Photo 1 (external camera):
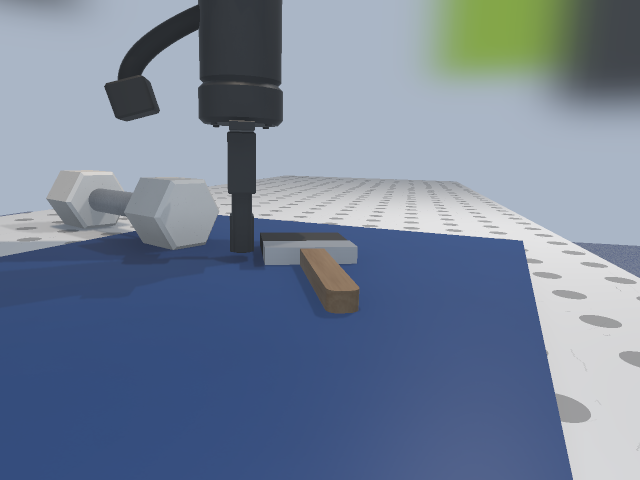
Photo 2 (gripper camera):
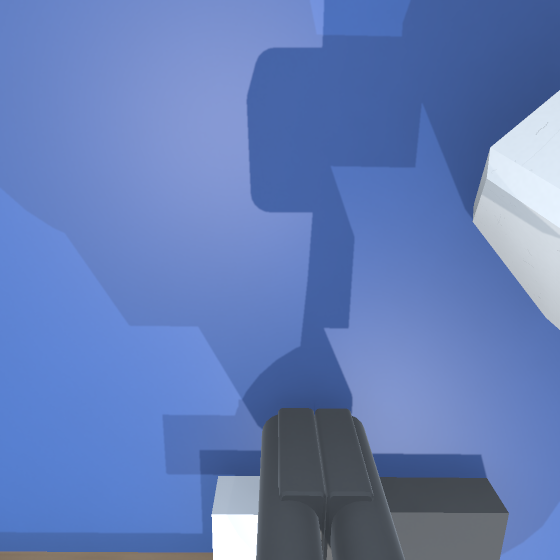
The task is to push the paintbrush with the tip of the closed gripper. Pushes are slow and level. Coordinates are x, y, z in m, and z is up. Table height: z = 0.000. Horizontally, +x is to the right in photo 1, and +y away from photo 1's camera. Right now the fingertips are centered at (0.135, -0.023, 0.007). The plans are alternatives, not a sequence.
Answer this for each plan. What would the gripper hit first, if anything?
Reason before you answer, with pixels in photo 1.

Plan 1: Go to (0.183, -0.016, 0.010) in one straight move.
Path of the gripper's tip: (242, 249) to (304, 245)
Height above the table: 0.007 m to 0.010 m
After 0.007 m, a finger hits the paintbrush at (263, 241).
Answer: The paintbrush

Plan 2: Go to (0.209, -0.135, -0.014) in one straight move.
Path of the gripper's tip: (242, 249) to (343, 331)
Height above the table: 0.007 m to -0.014 m
After 0.019 m, a finger hits the paintbrush at (264, 246).
Answer: The paintbrush

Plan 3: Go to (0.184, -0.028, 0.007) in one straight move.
Path of the gripper's tip: (242, 249) to (304, 252)
Height above the table: 0.007 m to 0.007 m
After 0.009 m, a finger hits the paintbrush at (264, 242).
Answer: The paintbrush
